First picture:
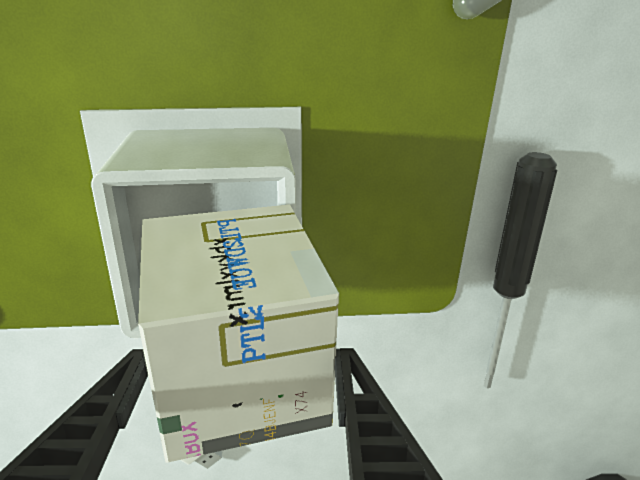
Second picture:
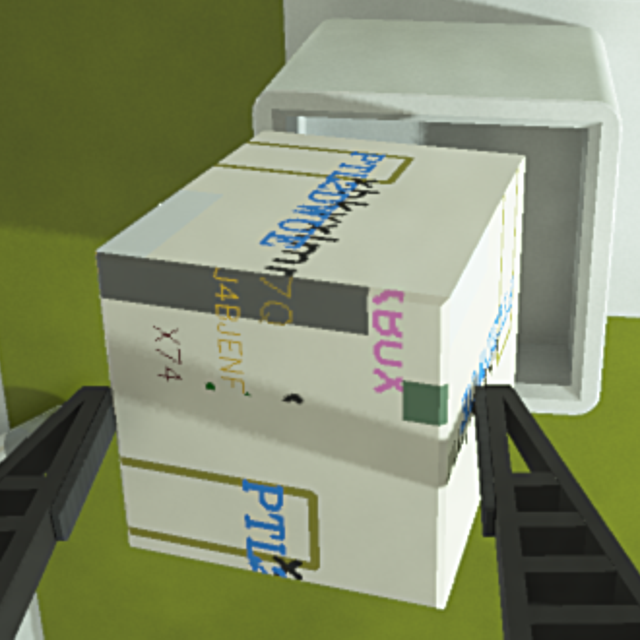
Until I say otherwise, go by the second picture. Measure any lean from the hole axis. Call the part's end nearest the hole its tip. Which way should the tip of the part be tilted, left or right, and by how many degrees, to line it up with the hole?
Left, 9 degrees
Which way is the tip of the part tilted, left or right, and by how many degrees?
Right, 9 degrees
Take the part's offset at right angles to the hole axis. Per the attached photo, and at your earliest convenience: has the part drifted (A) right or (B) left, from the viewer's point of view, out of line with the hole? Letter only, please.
B
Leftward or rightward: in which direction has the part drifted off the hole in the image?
Leftward
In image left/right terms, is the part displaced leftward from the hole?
Yes
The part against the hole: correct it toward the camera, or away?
away
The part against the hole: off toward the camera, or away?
toward the camera
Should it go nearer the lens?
No
